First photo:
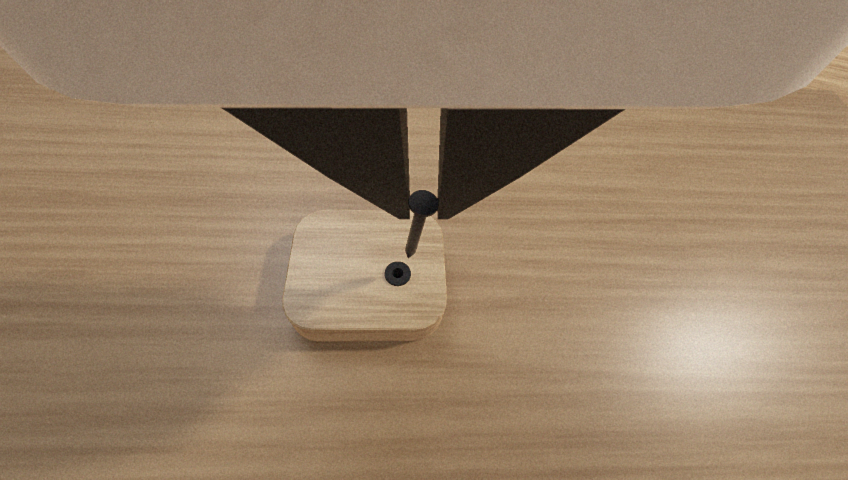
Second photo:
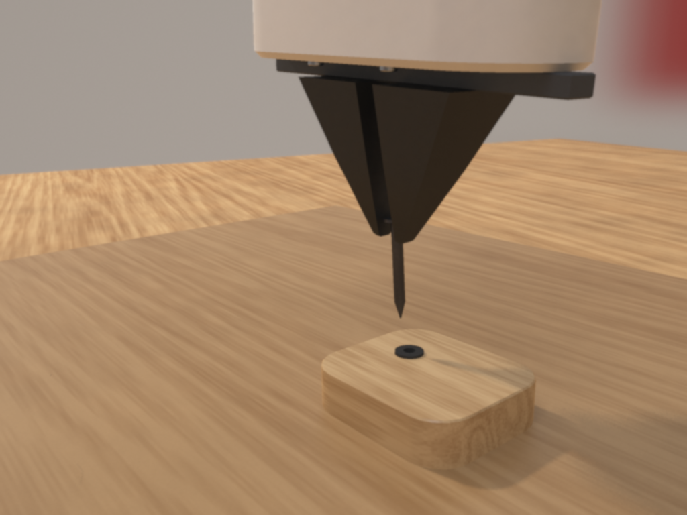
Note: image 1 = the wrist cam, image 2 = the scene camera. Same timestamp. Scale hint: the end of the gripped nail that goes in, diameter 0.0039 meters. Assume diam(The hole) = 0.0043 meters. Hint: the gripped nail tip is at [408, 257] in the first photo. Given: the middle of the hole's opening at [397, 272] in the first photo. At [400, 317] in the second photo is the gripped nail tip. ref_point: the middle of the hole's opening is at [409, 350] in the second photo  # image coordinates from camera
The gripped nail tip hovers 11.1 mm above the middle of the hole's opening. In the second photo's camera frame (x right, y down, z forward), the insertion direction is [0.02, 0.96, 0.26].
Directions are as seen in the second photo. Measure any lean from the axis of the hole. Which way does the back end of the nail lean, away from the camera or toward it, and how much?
Away from the camera, 4 degrees.
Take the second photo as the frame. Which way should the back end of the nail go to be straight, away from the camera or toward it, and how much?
Toward the camera, 4 degrees.
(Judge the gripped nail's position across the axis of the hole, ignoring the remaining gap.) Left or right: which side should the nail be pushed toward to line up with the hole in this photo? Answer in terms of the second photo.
right
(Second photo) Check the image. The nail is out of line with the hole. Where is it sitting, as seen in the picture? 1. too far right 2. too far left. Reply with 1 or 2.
2
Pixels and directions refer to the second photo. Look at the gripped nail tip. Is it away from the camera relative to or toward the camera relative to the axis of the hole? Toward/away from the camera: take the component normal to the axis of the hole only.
Away
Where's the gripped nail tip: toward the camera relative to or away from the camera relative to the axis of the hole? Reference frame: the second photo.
Away
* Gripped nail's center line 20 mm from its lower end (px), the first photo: [416, 229]
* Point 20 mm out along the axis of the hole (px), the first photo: [398, 247]
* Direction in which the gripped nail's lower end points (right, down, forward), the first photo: [-0.16, 0.49, 0.86]
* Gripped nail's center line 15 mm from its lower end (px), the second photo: [398, 275]
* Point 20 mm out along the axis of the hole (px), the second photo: [409, 295]
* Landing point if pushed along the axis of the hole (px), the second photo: [400, 347]
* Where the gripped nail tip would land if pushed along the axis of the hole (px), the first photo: [407, 271]
